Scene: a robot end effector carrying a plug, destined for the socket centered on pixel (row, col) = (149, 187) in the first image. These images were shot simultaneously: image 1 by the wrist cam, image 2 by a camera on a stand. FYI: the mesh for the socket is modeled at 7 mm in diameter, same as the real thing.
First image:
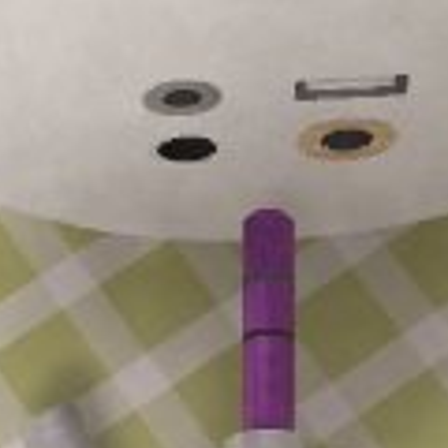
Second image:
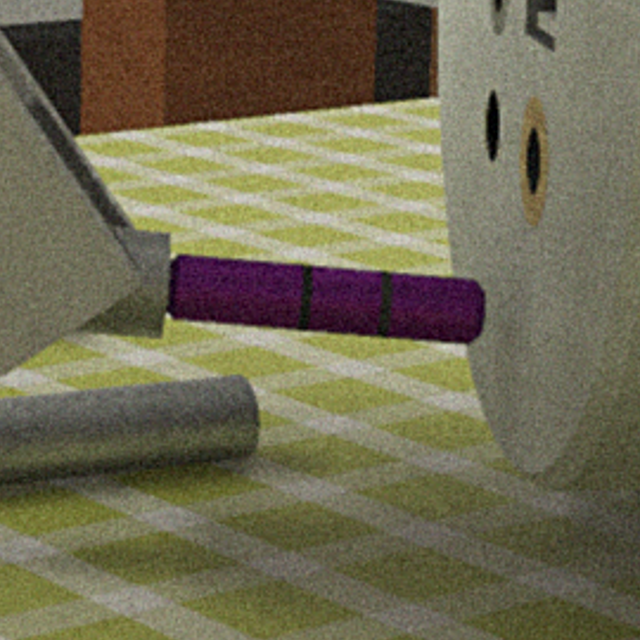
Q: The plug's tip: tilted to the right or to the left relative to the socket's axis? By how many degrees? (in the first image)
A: Right, 4°
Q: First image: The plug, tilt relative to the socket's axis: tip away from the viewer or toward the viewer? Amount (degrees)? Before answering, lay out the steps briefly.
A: If it were straight, the plug would be seen about 67° from end-on
It's seen about 63° from end-on
Its rear end leans 67 - 63 = 4° toward the viewer, so its tip points away from the viewer
Answer: Away, 4°
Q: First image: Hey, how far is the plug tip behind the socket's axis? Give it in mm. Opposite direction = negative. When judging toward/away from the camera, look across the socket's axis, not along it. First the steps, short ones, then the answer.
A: The first image: tip at (268,216), socket at (187,149)
The second image: tip at (482,313), socket at (493,126)
Let g be the gap along the axis, d the offset away from the first image's camera, and s the offset to the right in the first image
s ≈ 9.2 mm
In the first image it looks 8.9 mm out along the axis: 0.9 g + 0.43 d - 0.01 s = 8.9
In the second image it looks 17.6 mm across the axis (down is positive): 0.99 d + 0.16 s = 17.6
Solving: g = 2.2 mm, d = 16.3 mm
Answer: +16.3
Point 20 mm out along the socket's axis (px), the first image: (196,310)
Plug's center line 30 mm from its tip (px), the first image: (268,444)
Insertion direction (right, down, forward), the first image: [-0.07, -0.96, 0.26]
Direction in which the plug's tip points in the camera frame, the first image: [0.00, -0.94, 0.33]
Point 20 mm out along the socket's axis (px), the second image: (287,125)
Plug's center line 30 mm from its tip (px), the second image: (166,286)
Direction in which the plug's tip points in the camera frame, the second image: [0.99, 0.08, 0.07]
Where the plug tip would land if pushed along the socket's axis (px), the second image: (505,312)
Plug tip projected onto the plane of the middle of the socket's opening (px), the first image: (267,200)
